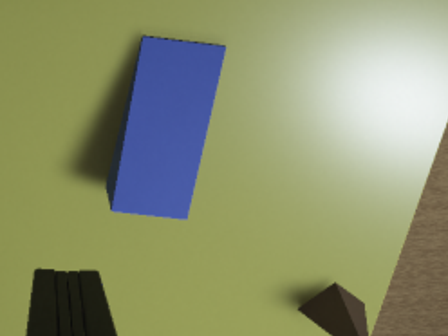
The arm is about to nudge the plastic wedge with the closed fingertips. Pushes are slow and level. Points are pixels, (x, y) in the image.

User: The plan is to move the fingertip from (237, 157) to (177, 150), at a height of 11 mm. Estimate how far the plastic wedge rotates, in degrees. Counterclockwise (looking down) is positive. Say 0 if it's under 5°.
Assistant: 0
